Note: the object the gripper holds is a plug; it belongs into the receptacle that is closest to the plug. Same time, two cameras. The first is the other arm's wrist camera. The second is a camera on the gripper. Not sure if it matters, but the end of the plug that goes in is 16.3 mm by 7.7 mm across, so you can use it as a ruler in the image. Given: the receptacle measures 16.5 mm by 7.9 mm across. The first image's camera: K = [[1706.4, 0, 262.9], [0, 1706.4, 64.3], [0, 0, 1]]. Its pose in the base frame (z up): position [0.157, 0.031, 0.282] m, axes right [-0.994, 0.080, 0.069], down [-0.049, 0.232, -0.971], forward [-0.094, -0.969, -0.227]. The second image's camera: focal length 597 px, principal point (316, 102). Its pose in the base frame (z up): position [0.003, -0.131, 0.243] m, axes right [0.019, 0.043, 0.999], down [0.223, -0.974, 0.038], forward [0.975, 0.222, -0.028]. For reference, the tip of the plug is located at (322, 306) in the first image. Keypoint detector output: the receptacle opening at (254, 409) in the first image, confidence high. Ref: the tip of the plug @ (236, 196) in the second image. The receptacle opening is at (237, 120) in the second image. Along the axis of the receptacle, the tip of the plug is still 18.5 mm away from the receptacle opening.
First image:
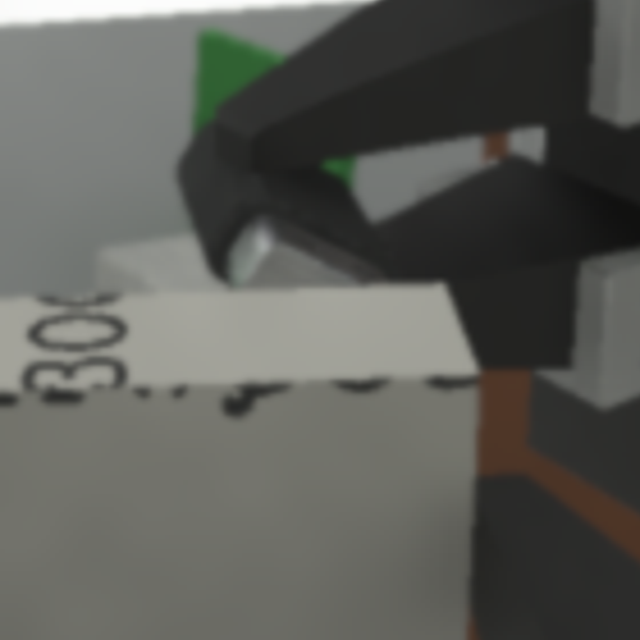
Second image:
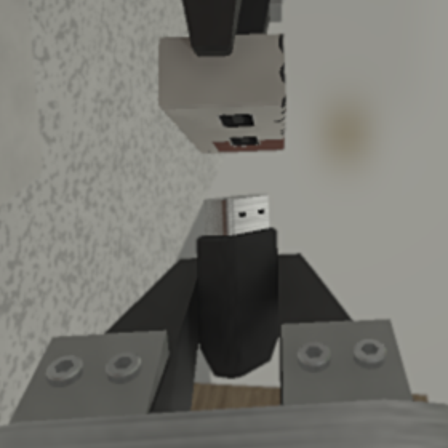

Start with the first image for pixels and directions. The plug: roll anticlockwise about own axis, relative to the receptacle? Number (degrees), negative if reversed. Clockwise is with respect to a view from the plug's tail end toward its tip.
32
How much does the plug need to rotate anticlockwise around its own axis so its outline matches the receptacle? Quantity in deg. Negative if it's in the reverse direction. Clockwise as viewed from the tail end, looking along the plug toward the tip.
-32
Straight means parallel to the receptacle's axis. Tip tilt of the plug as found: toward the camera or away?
As found, the tip is tilted 2° away from the camera.
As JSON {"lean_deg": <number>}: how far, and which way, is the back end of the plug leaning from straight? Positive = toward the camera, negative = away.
{"lean_deg": 2}
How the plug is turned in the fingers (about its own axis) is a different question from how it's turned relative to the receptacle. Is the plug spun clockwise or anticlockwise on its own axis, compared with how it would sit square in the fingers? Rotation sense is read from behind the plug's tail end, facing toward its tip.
Anticlockwise
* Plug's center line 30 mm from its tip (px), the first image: (264, 184)
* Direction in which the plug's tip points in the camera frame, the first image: [0.19, 0.33, -0.93]
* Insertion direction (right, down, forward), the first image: [0.07, 0.32, -0.94]
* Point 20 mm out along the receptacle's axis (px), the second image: (239, 205)
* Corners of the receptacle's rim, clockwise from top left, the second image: (217, 114), (252, 113), (255, 126), (223, 127)
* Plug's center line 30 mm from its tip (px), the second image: (242, 338)
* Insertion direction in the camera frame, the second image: [-0.05, -0.97, 0.22]
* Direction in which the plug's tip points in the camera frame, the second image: [-0.05, -0.99, 0.11]
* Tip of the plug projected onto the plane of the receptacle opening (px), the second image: (235, 114)
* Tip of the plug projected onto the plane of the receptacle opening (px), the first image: (345, 404)
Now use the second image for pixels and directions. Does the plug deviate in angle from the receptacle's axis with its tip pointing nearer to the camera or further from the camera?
Nearer
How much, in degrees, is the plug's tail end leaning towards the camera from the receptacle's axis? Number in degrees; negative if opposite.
-6
